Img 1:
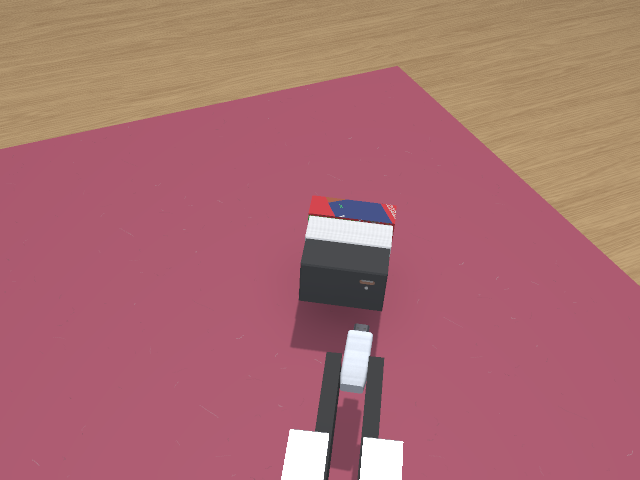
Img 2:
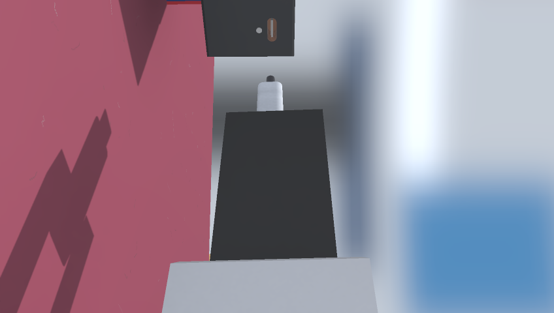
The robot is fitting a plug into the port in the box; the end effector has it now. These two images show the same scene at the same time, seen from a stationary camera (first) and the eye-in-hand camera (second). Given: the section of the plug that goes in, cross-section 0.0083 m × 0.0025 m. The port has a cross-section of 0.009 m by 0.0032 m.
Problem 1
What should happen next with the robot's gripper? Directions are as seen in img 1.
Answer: Tilt the plug's back end 2° right, pivoting on its tip. Twist it 2° clockwise, as seen from its back end. Then push it straight in.
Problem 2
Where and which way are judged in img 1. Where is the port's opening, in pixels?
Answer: (367, 282)
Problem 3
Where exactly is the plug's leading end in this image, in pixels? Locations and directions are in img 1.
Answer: (362, 325)
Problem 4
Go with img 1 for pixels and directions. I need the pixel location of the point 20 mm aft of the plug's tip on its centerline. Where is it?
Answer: (357, 353)
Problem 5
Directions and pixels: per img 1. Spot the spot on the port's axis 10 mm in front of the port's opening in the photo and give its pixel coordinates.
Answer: (365, 294)
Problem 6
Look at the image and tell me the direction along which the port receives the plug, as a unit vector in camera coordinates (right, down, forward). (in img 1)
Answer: [0.13, -0.66, 0.74]
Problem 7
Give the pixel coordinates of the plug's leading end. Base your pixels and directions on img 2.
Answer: (271, 86)
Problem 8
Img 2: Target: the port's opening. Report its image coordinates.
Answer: (271, 29)
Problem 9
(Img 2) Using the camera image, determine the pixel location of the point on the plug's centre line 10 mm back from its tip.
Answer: (270, 106)
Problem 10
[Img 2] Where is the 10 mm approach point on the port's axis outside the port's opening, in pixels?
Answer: (271, 45)
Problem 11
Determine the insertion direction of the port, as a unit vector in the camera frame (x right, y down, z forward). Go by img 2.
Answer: [0.00, -0.68, 0.73]
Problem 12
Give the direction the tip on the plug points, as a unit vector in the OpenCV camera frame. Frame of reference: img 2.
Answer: [0.00, -0.65, 0.76]
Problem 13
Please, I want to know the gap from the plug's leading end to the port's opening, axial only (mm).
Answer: 33.6
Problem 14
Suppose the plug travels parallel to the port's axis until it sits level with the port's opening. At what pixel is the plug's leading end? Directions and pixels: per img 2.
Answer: (271, 29)
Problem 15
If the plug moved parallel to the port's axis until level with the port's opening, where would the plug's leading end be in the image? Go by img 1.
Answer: (367, 282)
